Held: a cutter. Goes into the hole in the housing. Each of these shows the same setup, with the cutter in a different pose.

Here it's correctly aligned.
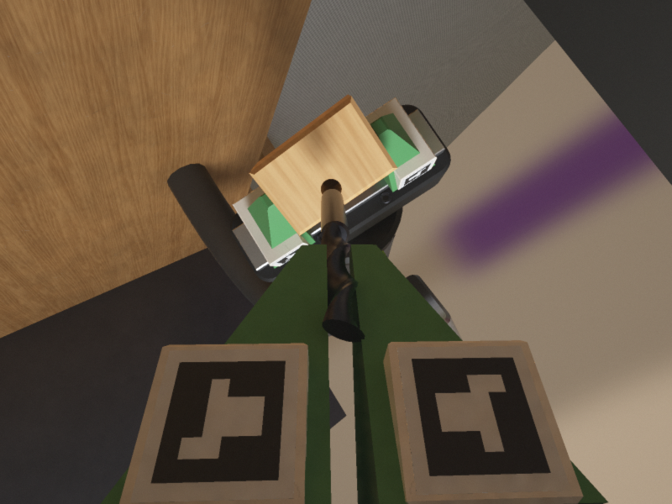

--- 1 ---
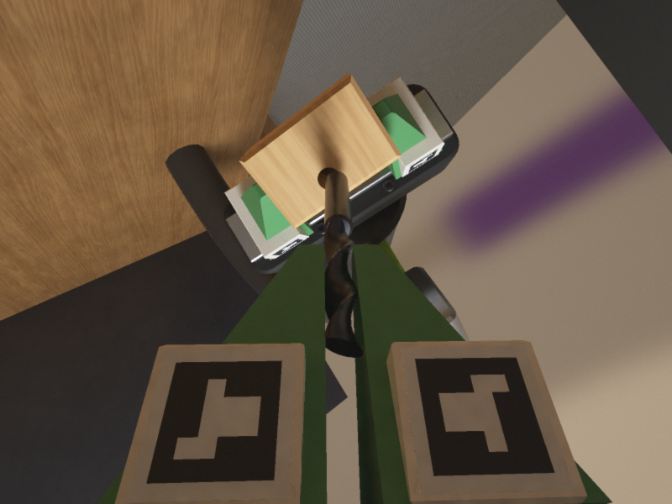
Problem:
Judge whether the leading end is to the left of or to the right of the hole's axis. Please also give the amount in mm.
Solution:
Right, 2 mm
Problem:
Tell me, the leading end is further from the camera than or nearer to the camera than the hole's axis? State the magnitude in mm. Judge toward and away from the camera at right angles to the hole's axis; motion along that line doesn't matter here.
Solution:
0 mm
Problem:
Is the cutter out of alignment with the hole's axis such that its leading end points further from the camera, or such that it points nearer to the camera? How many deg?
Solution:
Nearer, 4.4°
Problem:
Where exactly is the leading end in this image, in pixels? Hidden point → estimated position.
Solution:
[336, 181]
